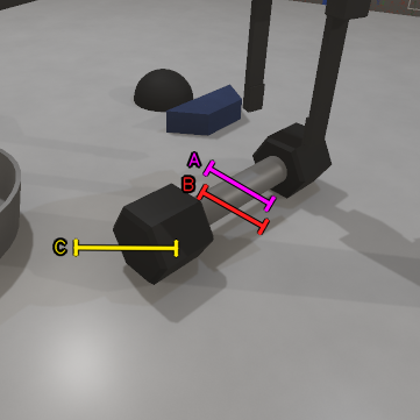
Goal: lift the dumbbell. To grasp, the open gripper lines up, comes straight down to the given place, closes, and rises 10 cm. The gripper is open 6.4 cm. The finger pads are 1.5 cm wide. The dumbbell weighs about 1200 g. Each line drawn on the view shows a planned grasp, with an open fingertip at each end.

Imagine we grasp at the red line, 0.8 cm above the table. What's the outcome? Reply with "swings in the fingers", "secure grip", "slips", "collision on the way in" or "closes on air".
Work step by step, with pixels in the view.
Open fingertips: (202, 192) and (263, 226)
Way in: clear.
The fingers overlap it by 2.9 cm from their tips.
Width at the pads: 2.4 cm
Once gripped, the pads press on it head-on.
Weight: about 1200 g
Center of mass: (235, 191), 0.1 cm horizontally from the middle of where it's gripped
The pads can hold that.
Answer: secure grip
